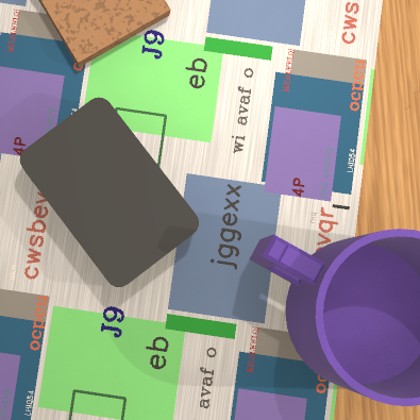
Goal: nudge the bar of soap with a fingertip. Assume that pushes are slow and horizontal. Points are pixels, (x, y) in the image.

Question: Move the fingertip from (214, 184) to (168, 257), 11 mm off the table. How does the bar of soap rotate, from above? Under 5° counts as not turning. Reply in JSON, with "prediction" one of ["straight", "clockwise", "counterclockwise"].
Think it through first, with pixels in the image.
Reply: In the image, it goes mostly down.
The center of mass is at (109, 193).
The push's line passes right of the center of mass.
Pushing down, right of the center of mass, turns it clockwise.
Answer: {"prediction": "clockwise"}
